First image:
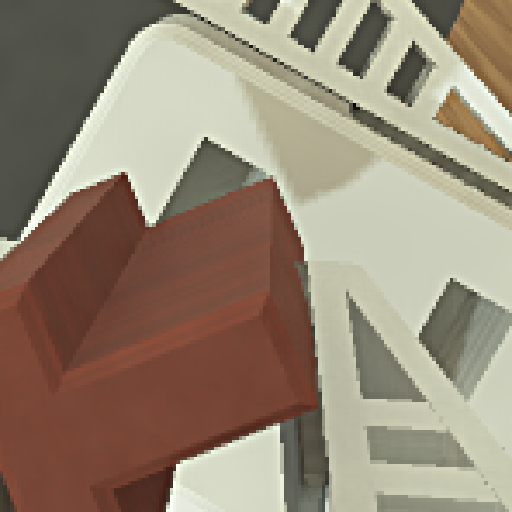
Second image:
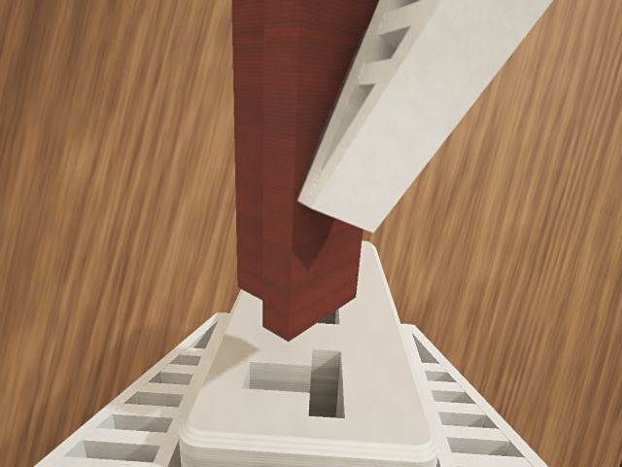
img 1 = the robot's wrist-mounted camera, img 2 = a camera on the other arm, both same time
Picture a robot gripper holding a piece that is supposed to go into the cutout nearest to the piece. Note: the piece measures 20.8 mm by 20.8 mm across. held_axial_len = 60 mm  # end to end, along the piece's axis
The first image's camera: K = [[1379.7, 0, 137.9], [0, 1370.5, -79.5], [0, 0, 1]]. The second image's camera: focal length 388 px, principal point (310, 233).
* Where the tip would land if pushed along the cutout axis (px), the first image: (202, 215)
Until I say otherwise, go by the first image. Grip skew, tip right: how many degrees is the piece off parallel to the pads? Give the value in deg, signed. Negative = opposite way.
4
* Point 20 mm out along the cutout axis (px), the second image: (297, 297)
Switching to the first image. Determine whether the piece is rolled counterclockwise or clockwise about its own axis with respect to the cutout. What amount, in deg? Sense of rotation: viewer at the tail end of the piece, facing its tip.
Clockwise, 37 deg
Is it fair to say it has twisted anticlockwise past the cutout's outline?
No
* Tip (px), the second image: (285, 302)
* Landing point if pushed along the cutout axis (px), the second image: (283, 376)
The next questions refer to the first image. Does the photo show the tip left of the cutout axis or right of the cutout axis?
Right
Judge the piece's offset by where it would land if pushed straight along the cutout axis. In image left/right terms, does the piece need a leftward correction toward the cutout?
Yes
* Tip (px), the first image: (198, 245)
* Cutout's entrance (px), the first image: (192, 232)
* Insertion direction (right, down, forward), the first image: [0.07, 0.04, 1.00]
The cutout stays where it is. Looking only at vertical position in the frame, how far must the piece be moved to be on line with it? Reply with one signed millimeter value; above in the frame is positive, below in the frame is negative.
-2.0 mm
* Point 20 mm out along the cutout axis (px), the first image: (186, 267)
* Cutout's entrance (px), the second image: (294, 377)
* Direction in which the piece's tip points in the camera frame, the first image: [0.10, 0.06, 0.99]
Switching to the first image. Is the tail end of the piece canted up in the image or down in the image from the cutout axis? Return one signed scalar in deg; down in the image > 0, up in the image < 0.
-1
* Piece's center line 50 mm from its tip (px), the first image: (157, 370)
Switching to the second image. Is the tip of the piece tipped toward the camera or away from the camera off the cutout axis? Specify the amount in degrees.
Away, 2 deg
